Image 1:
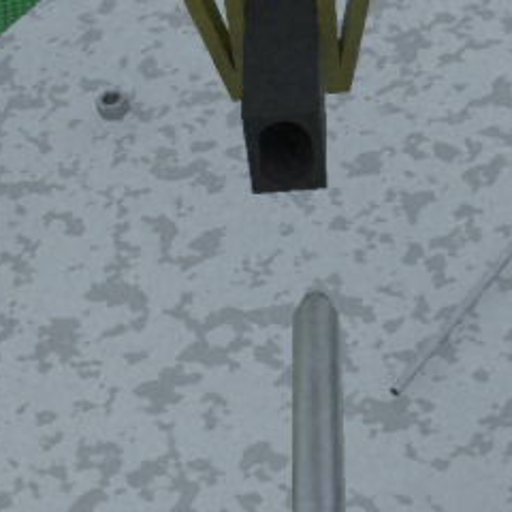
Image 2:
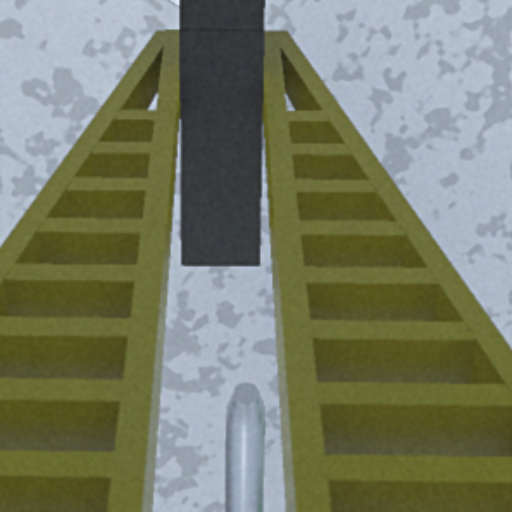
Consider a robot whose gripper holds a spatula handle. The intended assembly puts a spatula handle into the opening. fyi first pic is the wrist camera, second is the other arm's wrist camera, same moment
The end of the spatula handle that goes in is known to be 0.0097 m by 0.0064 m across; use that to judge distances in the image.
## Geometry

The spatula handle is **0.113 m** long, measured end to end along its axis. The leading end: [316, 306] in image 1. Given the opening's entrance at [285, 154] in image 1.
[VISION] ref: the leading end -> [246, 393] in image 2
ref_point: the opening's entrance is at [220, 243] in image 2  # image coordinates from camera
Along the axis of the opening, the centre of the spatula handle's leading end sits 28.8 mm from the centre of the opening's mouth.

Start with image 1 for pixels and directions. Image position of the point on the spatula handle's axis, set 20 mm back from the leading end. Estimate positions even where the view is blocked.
[318, 413]
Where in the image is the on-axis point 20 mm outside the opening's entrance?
[284, 245]
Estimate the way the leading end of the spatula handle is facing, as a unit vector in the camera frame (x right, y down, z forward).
[0.01, -0.82, 0.57]
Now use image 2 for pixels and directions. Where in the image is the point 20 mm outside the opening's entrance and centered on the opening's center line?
[219, 358]
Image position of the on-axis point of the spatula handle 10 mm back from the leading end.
[245, 445]
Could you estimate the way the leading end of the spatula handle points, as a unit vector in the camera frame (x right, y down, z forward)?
[0.00, -0.95, -0.31]
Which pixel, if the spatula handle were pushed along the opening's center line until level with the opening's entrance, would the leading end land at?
[248, 232]
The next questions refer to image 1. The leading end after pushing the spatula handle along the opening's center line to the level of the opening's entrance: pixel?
[315, 171]
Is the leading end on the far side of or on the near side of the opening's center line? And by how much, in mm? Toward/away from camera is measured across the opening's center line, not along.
3 mm to the far side
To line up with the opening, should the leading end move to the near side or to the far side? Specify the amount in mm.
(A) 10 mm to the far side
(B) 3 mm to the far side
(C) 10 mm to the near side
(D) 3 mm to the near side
D
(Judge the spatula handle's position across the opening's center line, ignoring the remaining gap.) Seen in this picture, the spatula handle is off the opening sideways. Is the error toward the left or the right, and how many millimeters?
Toward the right, 5 mm
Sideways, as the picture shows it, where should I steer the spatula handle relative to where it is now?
Further left
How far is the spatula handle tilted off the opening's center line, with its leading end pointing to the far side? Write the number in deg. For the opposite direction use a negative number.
0
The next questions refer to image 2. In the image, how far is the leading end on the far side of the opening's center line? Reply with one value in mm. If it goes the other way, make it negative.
4
